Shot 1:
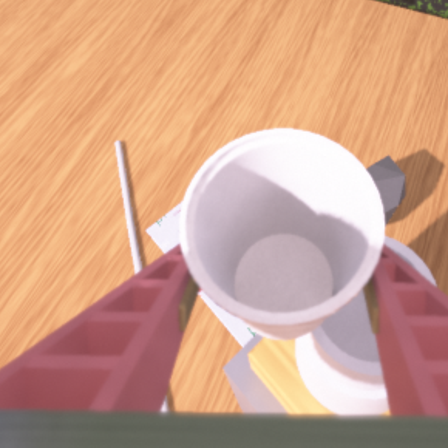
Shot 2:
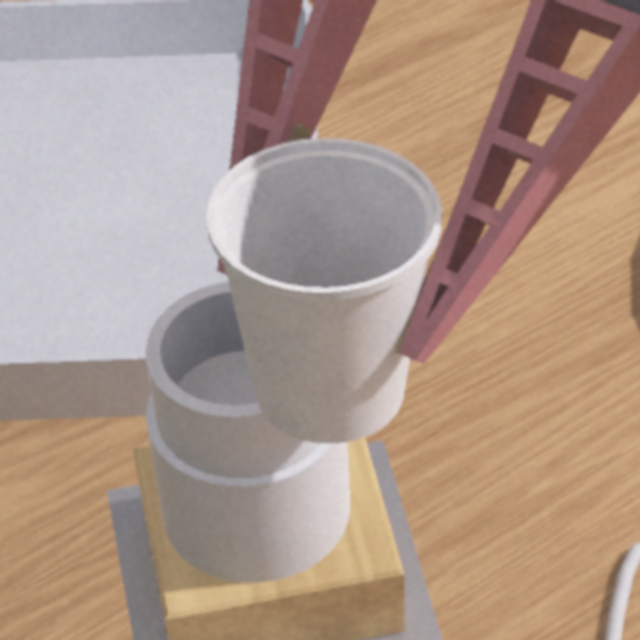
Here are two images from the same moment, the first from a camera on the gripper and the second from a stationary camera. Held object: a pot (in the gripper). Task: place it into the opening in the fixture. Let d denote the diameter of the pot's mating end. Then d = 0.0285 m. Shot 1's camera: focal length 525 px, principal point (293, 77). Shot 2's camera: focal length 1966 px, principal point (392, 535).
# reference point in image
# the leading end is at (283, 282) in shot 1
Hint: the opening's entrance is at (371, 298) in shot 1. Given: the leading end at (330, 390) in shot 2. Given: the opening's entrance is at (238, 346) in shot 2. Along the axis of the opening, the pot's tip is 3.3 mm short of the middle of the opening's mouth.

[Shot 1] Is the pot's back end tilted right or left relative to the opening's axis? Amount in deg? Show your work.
Leading end at (283, 282)
30 mm back along its center line: (282, 241)
If it were straight, that would be at (281, 235)
The difference has a component of 2.4 px right
At about 4.4 px/mm, that's 2.4 / 4.4 = 0.5 mm
Its back end leans asin(0.5 / 30) = 1° that way, so its leading end points left
So: 1° right
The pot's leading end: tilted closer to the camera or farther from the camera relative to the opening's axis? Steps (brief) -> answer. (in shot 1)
If it were straight, the pot would be seen about 19° from end-on
It's seen about 17° from end-on
Its back end leans 19 - 17 = 2° closer to the camera, so its leading end points farther from the camera
So: farther
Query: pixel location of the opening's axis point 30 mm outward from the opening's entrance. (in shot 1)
(385, 254)
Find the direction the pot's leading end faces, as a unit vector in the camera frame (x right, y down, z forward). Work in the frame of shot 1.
[-0.01, 0.62, 0.79]
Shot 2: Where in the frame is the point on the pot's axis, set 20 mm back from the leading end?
(327, 314)
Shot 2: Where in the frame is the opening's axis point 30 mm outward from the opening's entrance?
(226, 236)
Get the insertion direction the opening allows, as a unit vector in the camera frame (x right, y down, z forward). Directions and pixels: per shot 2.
[0.01, 0.61, 0.79]
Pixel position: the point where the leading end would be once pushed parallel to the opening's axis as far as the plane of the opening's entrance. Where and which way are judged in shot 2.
(330, 401)
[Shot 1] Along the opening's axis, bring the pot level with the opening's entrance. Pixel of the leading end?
(283, 287)
